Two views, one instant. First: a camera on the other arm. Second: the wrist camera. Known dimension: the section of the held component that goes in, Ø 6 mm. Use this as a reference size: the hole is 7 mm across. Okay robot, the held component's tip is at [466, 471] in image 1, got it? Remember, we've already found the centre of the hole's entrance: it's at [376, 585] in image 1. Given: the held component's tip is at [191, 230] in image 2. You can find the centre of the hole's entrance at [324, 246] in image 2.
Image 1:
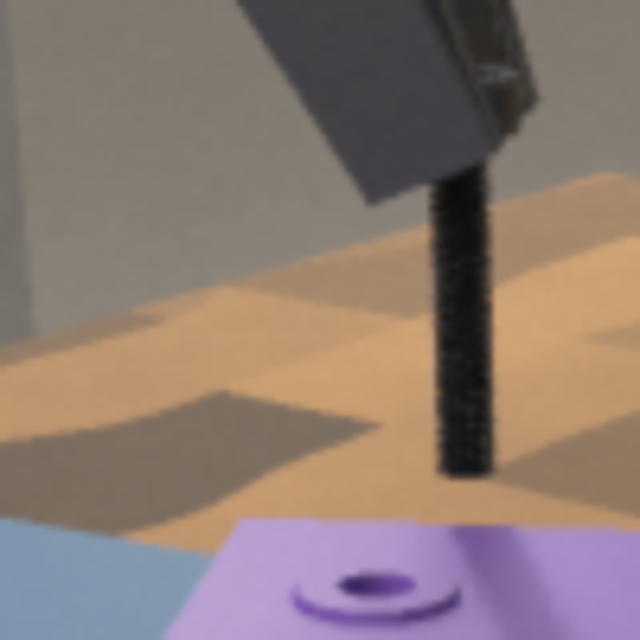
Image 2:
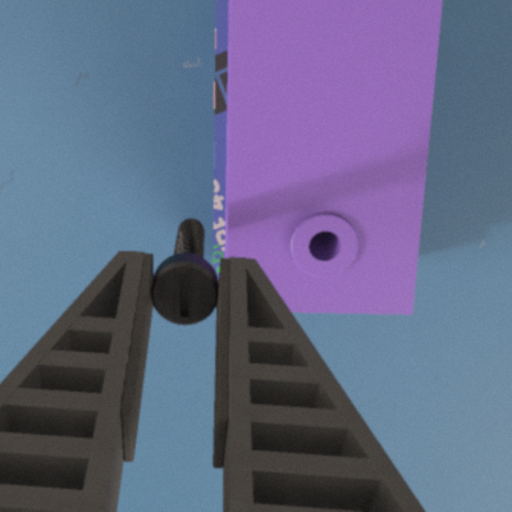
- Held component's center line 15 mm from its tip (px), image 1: [462, 312]
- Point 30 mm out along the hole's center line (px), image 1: [363, 238]
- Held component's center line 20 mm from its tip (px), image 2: [187, 261]
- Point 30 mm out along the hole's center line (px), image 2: [353, 300]
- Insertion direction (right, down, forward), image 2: [0.06, -0.26, 0.96]
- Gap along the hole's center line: 1.5 mm
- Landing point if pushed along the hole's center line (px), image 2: [191, 228]
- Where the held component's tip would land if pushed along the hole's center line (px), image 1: [466, 487]

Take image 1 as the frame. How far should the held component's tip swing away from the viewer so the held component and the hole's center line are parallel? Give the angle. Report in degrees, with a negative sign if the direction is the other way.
0

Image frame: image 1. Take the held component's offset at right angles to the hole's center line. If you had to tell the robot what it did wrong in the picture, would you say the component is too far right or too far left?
I'd say it's too far right.

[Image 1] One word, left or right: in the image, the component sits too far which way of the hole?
right

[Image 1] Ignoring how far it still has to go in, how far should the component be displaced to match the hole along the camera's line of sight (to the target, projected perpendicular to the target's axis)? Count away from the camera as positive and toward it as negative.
-28.3 mm

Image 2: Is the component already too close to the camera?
Yes

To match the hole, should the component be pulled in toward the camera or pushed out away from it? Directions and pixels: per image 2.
Pushed out
